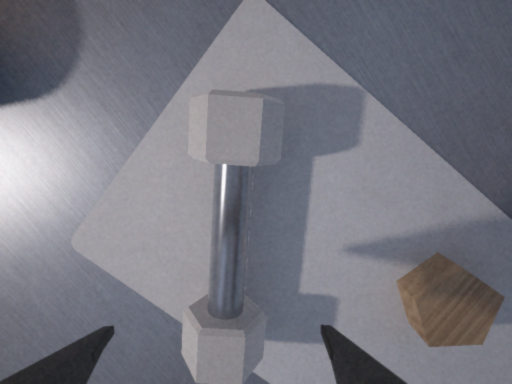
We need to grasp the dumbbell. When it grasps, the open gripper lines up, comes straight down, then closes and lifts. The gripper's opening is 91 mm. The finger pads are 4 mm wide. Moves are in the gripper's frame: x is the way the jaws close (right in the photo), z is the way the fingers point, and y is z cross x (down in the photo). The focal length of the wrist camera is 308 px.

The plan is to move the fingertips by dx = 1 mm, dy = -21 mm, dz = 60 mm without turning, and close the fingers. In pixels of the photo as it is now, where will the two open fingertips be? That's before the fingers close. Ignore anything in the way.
[155, 239] and [302, 239]

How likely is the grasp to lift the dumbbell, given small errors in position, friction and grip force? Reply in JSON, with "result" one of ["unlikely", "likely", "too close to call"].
{"result": "unlikely"}

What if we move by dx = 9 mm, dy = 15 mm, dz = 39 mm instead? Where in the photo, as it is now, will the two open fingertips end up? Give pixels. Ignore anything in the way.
[162, 309] and [320, 308]

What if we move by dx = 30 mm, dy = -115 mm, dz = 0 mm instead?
[170, 52] and [412, 54]

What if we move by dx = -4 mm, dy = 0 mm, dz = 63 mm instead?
[151, 267] and [293, 267]

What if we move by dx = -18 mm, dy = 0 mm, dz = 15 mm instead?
[90, 310] and [277, 310]

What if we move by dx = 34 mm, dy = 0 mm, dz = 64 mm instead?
[211, 267] and [351, 267]
